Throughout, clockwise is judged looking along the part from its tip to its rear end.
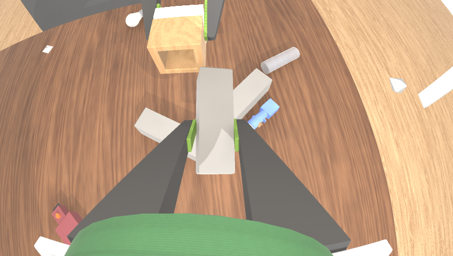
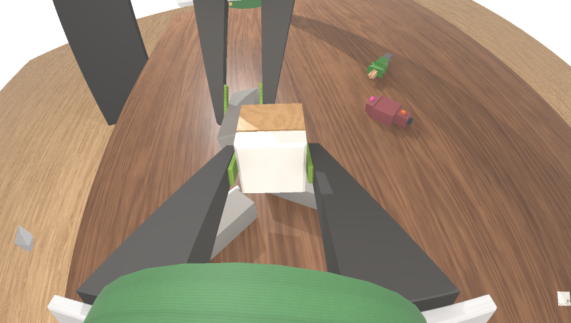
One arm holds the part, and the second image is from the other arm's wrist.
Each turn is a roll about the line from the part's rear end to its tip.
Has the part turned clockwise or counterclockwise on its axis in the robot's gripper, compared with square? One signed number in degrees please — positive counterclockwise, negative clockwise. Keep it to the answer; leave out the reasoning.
13

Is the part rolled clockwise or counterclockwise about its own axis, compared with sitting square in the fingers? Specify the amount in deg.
13° counterclockwise
